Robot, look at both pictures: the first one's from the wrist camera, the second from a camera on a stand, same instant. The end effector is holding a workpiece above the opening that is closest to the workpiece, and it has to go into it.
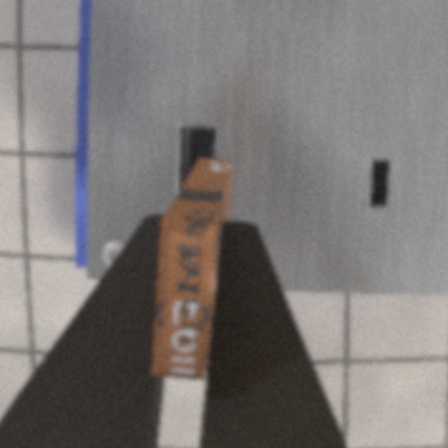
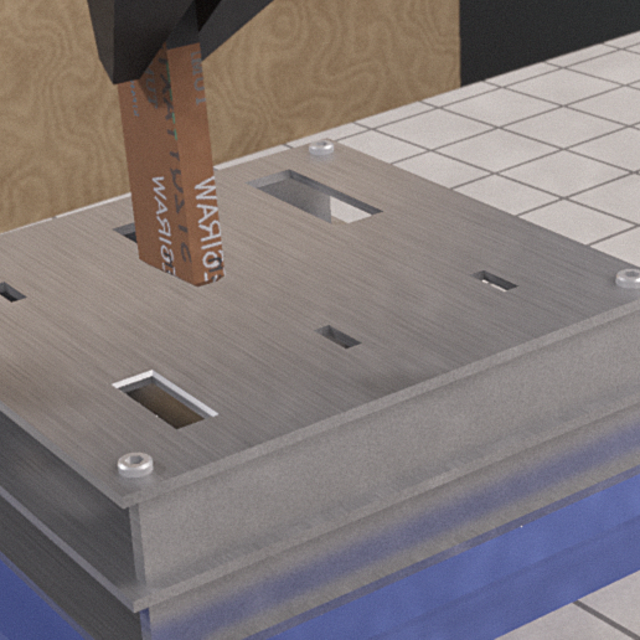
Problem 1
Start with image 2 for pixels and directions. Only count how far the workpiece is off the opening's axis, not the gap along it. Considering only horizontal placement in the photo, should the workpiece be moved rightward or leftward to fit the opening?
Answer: It should be moved leftward.
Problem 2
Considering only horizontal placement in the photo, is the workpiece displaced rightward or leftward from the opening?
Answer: It's displaced rightward.
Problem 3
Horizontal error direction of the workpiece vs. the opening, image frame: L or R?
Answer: R
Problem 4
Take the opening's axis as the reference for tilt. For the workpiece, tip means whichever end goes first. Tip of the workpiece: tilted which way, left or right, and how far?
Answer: 2° to the right
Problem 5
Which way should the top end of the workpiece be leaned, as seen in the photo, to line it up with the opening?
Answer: Right
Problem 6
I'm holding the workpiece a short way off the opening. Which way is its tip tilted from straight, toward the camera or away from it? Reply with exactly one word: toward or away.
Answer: toward
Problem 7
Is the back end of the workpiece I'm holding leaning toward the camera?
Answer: No.
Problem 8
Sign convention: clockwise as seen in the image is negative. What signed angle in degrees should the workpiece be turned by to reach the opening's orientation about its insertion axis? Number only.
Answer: 2
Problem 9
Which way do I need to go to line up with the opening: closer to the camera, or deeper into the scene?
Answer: Closer to the camera.
